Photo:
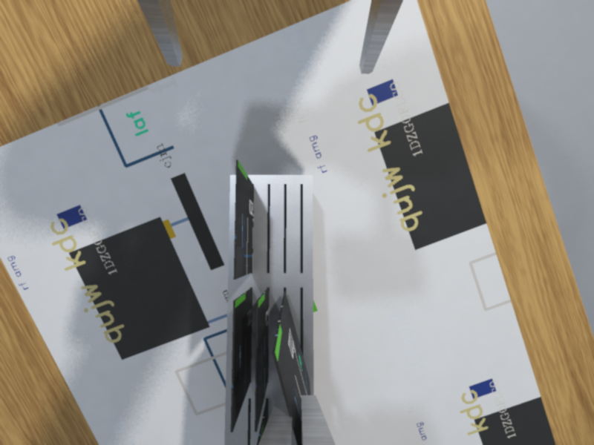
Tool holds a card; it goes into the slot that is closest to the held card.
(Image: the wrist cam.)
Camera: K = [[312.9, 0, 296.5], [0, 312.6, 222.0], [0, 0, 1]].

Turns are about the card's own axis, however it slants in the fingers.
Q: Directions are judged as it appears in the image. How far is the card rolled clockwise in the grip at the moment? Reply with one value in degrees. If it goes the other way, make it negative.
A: -15

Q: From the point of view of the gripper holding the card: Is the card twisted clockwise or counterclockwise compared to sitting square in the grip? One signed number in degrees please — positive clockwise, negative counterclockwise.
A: -15
